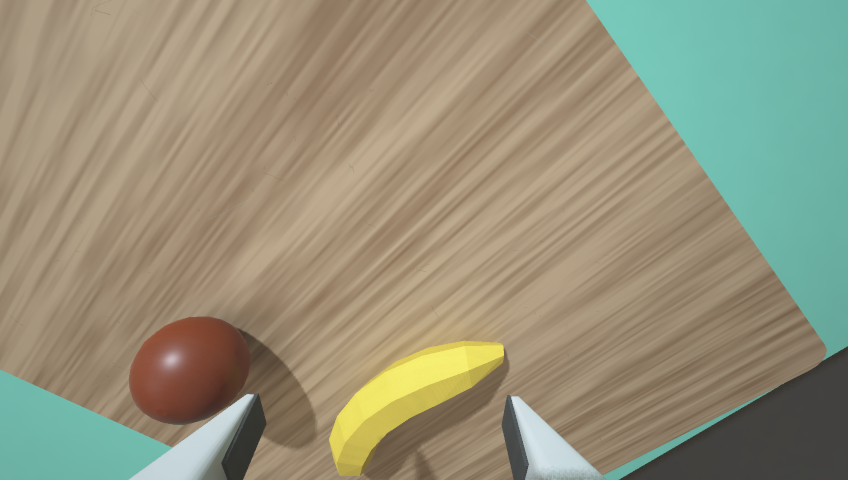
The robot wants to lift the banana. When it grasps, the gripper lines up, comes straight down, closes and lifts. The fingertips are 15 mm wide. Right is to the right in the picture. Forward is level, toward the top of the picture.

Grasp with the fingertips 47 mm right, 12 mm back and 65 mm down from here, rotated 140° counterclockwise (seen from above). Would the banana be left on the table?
Yes.
